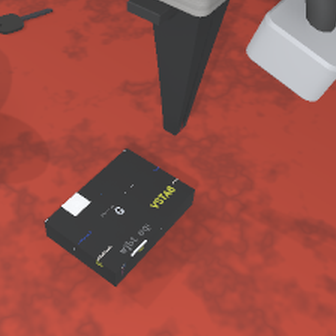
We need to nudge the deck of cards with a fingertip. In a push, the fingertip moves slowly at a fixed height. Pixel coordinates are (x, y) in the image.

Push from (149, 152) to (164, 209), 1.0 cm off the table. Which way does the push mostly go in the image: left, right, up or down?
down

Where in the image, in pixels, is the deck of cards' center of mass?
(121, 212)

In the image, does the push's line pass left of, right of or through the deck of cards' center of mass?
Right of it

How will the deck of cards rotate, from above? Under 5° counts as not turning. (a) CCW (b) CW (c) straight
b
